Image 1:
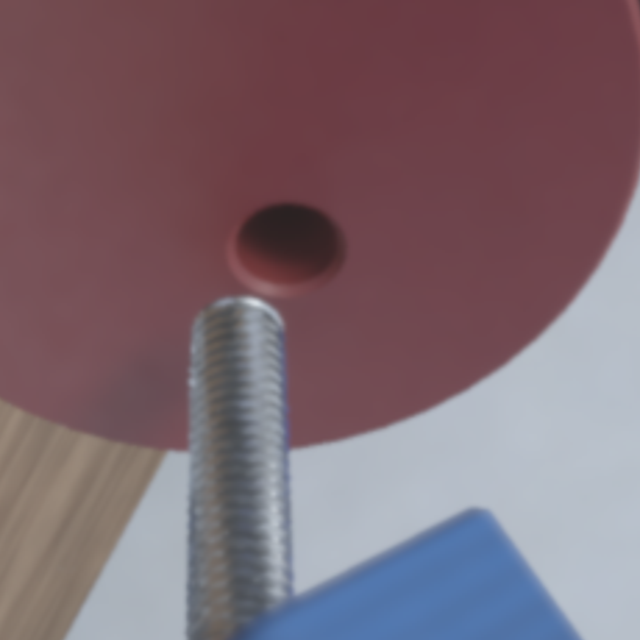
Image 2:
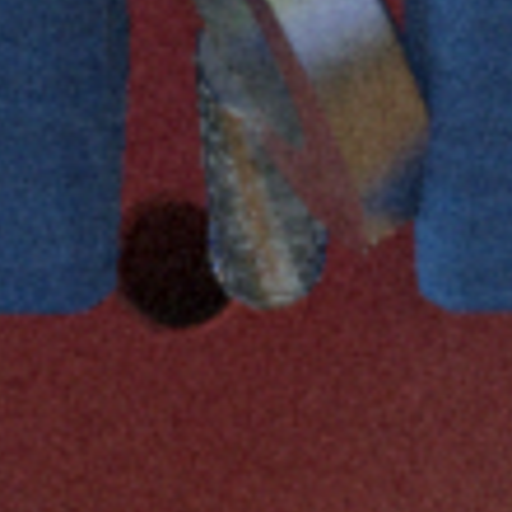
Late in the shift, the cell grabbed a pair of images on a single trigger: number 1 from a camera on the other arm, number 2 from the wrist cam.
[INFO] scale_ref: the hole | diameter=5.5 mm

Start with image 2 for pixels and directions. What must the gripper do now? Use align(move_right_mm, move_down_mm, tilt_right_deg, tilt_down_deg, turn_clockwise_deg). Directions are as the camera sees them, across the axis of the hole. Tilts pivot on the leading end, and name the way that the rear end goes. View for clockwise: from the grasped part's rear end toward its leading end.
align(-3.9, -0.3, 0, 0, 0)
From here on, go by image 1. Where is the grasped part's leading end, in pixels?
(238, 329)
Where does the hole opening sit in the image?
(286, 250)
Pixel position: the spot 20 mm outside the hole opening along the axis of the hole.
(297, 535)
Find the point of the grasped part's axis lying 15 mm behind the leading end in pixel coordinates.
(239, 542)
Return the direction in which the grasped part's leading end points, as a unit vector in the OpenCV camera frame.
[0.00, -0.76, 0.66]
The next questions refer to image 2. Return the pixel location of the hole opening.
(179, 262)
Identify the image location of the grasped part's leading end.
(269, 252)
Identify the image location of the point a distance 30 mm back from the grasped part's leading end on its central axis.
(268, 20)
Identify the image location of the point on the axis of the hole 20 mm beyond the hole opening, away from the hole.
(161, 130)
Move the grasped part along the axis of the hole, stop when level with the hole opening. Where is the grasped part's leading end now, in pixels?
(269, 268)
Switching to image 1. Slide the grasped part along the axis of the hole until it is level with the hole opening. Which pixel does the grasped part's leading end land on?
(237, 293)
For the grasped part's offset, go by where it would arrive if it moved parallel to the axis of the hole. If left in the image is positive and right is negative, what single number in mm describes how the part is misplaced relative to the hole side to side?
+3 mm
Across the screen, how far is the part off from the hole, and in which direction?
3 mm to the left
